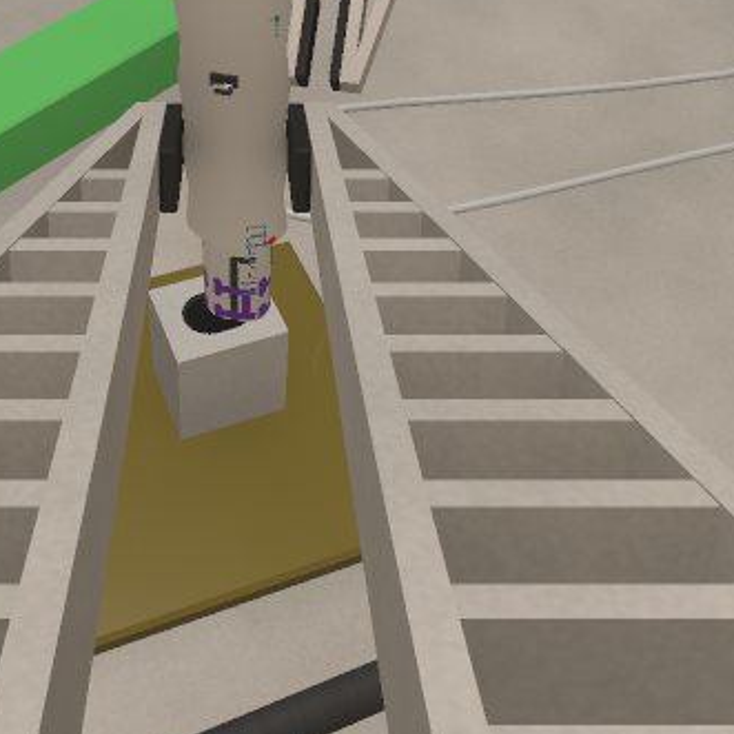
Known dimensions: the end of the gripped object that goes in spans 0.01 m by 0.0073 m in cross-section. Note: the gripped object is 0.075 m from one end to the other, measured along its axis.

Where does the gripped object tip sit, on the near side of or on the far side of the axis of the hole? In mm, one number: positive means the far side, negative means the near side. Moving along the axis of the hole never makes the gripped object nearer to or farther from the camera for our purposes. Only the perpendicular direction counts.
-11.3

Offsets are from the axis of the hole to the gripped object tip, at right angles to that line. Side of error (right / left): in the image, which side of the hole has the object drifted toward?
Right

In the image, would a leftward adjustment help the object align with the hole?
Yes

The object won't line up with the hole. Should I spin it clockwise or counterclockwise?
Spin it 34.0° counterclockwise.

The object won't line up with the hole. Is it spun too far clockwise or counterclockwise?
It's spun 34.0° too far clockwise.

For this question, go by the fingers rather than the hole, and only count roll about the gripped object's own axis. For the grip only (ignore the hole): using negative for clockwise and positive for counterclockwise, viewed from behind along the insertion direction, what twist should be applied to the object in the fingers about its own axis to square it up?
13.8°

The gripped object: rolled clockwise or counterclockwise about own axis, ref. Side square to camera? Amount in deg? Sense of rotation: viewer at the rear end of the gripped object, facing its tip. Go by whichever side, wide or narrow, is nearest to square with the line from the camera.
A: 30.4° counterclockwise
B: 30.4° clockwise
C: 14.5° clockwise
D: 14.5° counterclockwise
C

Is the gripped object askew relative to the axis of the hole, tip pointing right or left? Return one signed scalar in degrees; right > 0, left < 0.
0.9

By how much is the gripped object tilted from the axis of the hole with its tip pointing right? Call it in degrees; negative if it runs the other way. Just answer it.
0.9

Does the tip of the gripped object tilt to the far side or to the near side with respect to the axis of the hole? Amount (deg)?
far side, 1.8°

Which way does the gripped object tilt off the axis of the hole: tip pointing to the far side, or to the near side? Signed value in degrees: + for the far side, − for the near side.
1.8
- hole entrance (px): (217, 310)
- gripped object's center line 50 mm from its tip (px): (233, 41)
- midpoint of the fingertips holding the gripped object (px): (235, 131)
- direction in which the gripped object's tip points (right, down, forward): [0.01, 0.74, 0.67]
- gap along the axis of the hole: 14.9 mm
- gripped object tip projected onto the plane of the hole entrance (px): (237, 364)
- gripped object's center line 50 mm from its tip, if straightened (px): (239, 33)
